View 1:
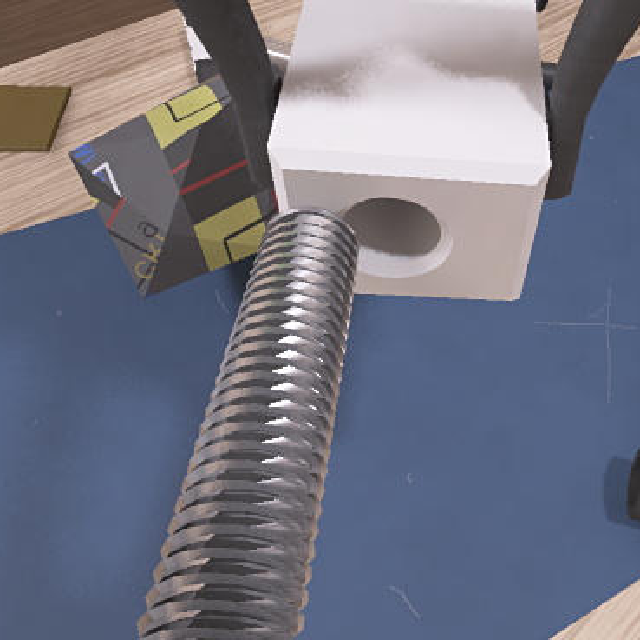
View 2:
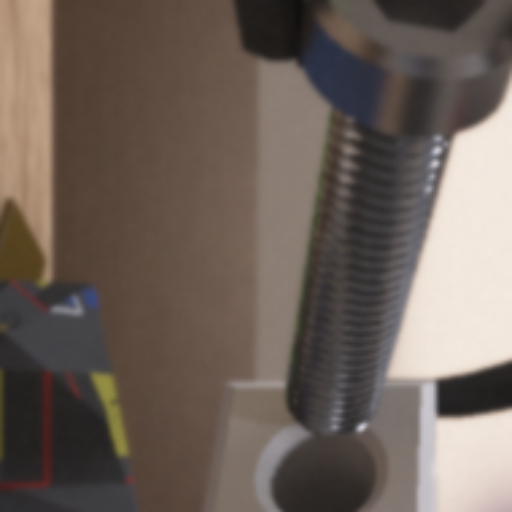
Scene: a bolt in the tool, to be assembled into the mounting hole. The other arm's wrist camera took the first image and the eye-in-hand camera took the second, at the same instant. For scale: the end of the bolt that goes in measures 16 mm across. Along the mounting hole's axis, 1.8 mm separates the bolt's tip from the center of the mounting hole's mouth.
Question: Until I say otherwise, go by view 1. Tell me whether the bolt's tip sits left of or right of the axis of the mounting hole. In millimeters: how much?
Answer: 12.6 mm left
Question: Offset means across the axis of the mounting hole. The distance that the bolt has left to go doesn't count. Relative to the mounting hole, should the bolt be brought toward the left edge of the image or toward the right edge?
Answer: It should be brought toward the right edge.
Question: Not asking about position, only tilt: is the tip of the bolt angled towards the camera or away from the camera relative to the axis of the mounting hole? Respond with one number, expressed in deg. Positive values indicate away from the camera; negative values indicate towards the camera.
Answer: 11
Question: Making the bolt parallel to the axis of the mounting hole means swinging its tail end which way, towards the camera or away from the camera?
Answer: Away
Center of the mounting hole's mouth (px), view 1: x=390, y=240
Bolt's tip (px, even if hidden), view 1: x=312, y=241
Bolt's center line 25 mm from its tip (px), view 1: x=286, y=355
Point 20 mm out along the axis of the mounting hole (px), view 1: x=381, y=340
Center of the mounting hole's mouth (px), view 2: x=322, y=471
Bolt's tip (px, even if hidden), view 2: x=332, y=398
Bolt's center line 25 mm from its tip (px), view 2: x=351, y=313
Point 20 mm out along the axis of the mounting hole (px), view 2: x=310, y=407
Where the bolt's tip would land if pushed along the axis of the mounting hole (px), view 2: x=333, y=403
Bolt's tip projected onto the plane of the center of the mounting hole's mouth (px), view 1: x=314, y=233
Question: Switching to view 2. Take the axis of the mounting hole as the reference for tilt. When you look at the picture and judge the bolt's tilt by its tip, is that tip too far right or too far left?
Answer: The tip is too far left.
